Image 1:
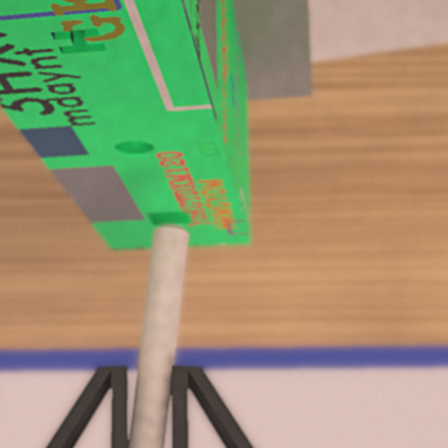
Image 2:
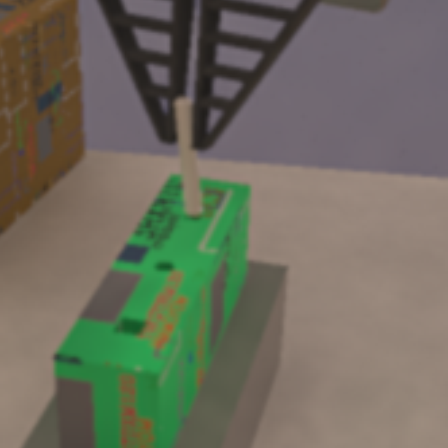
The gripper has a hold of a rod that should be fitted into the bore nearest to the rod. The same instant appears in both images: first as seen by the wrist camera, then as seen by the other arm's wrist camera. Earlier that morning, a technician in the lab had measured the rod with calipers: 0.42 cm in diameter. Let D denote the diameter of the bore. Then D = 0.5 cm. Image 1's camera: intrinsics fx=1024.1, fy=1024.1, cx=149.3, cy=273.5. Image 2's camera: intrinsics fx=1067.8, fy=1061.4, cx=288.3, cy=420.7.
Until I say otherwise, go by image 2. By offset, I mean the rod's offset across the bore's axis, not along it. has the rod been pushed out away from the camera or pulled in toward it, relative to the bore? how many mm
pushed out away from the camera, 4.7 mm

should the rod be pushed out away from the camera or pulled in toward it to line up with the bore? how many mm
pulled in toward the camera, 4.7 mm

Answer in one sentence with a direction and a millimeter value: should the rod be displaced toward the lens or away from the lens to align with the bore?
It should be displaced 4.7 mm toward the lens.

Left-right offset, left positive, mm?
-7.2 mm

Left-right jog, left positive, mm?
7.2 mm

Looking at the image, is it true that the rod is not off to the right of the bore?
No

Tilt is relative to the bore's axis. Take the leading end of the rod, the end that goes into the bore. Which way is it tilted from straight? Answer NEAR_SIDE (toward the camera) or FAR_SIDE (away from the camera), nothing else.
NEAR_SIDE

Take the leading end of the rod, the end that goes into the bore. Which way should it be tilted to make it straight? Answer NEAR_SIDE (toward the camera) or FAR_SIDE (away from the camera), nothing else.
FAR_SIDE

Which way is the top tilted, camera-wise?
Away from the camera.

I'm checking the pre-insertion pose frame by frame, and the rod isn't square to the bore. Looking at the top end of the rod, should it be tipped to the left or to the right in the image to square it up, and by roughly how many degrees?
To the right, about 6.1°

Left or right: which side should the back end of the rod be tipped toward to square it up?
Right
